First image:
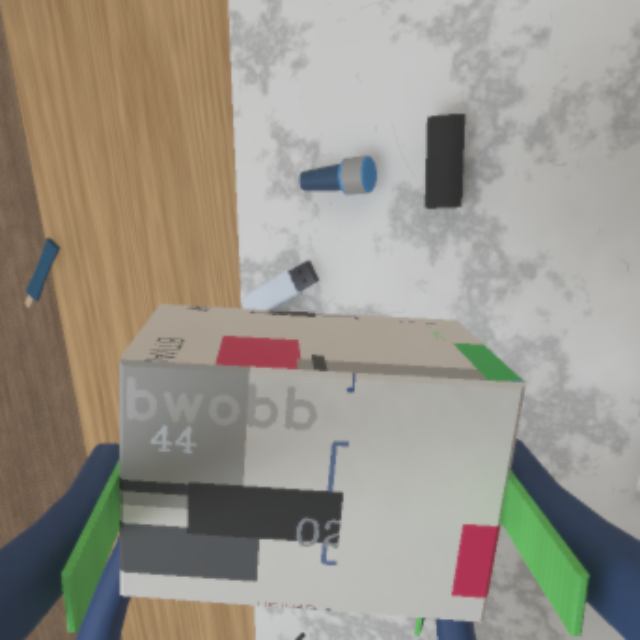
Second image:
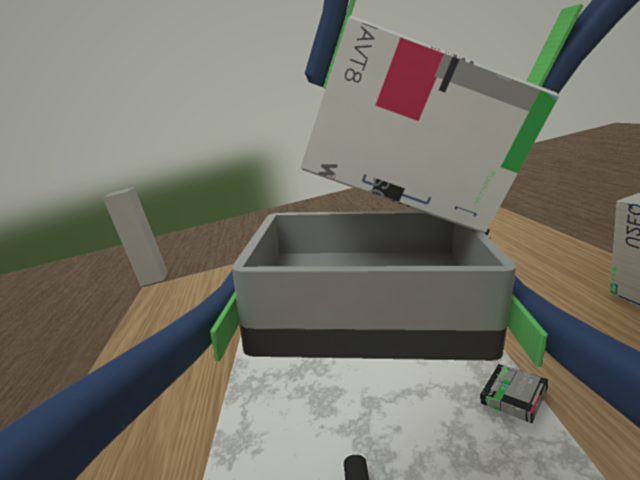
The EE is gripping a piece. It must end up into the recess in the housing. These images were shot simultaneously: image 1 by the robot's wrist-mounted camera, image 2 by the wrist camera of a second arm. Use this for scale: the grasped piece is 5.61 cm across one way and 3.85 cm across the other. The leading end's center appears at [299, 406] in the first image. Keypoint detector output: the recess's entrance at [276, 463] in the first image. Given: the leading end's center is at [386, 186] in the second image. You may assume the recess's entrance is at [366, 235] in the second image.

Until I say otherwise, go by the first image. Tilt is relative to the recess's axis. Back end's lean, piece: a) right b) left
a

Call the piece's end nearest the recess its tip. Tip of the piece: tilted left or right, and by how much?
Left by 21°

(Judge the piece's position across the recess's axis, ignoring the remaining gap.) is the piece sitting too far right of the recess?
yes

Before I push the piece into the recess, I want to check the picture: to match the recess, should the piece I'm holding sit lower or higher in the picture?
lower

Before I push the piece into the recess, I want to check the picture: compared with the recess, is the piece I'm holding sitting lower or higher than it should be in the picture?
higher

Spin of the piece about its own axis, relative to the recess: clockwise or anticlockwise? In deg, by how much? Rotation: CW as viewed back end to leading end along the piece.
anticlockwise, 1°

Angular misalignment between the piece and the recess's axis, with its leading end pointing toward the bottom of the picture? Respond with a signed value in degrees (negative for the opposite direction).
-2

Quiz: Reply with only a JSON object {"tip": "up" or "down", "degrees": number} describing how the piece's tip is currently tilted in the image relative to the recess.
{"tip": "up", "degrees": 2}

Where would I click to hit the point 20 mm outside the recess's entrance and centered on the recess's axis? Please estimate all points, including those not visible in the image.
[240, 498]

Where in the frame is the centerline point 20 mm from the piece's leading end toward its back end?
[303, 445]

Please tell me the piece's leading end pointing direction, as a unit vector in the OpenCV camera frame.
[0.06, -0.30, 0.95]

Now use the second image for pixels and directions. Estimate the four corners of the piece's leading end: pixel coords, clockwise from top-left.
[312, 150], [449, 198], [481, 232], [302, 170]

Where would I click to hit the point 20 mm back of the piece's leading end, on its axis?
[411, 127]

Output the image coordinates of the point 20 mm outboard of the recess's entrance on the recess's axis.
[366, 167]

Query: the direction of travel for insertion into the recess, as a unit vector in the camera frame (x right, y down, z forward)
[0.04, 0.94, 0.34]

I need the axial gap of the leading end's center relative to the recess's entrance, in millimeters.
11 mm

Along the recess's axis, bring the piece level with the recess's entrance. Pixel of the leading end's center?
[386, 217]

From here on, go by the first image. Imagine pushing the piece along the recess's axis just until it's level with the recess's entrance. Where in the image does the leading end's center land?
[315, 392]
